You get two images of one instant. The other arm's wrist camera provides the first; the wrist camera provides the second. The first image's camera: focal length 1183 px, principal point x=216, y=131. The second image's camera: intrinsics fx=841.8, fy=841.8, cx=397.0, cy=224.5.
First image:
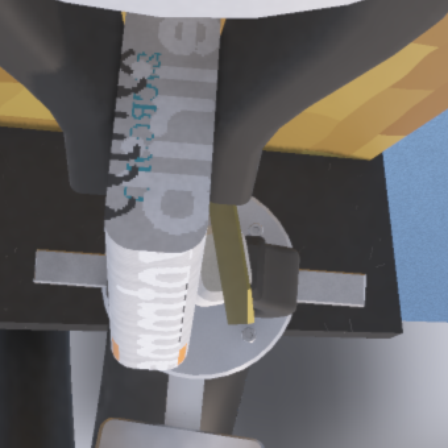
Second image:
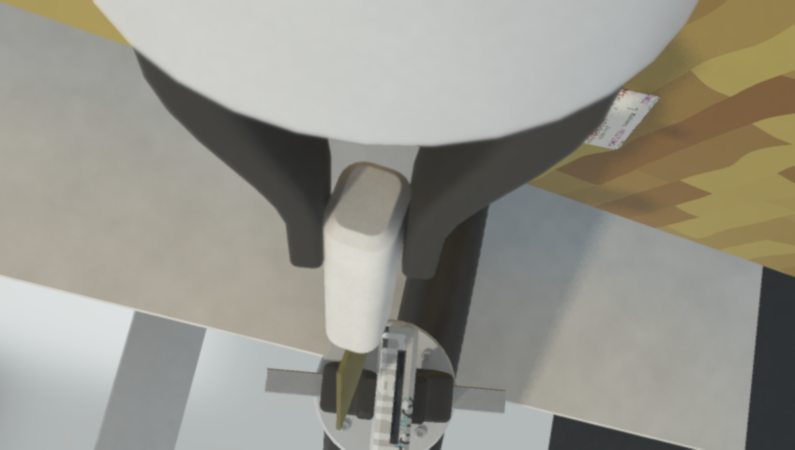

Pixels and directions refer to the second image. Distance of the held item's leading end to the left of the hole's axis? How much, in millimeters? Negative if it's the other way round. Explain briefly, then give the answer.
Tip at x=353, y=392, hole at x=398, y=396
Gap along the axis ≈ 8.0 mm
Pushed straight in, it lands at x=353, y=392
Its miss has a component of 44.6 px to the left
Scale that way ≈ 3.15 px/mm
Offset = 44.6 / 3.15 = 14.2 mm
So: +14.2

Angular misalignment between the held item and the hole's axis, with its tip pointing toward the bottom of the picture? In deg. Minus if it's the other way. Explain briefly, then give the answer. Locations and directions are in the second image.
Tip at x=353, y=392
50 mm back along its center line: x=357, y=342
If it were straight, that would be at x=351, y=399
The difference has a component of 56.9 px toward the top of the picture
At about 4.03 px/mm, that's 56.9 / 4.03 = 14.1 mm
Its rear end leans asin(14.1 / 50) = 16° that way, so its tip points toward the bottom of the picture
So: +16

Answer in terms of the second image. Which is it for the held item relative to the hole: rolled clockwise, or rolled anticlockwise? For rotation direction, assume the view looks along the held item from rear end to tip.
Clockwise

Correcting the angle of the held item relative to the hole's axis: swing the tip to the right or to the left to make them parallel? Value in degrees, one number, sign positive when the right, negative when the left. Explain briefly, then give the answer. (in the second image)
Tip at x=353, y=392
50 mm back along its center line: x=357, y=342
If it were straight, that would be at x=351, y=399
The difference has a component of 5.5 px to the right
At about 3.98 px/mm, that's 5.5 / 3.98 = 1.4 mm
Its rear end leans asin(1.4 / 50) = 2° that way, so its tip points to the left
So: +2

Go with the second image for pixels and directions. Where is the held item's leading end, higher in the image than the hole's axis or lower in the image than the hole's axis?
Higher

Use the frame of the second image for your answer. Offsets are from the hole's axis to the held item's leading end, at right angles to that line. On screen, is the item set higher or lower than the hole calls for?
higher

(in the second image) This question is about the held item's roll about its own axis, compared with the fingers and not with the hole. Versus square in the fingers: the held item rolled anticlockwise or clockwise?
Clockwise
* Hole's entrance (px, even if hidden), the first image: x=155, y=215
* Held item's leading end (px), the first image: x=240, y=239
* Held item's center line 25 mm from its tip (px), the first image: x=231, y=249
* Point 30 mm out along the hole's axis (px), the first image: x=152, y=277
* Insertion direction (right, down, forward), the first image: [0.06, -0.44, -0.90]
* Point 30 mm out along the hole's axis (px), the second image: x=402, y=400
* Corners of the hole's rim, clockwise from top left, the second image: x=397, y=349, x=406, y=350, x=398, y=444, x=389, y=443
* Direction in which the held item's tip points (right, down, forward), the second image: [-0.07, 0.44, 0.90]
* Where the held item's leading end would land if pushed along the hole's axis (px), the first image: x=244, y=221

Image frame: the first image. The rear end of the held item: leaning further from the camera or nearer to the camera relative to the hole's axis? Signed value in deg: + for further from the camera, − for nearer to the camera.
+16

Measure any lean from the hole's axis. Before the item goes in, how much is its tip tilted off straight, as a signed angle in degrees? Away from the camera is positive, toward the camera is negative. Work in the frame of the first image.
-16°
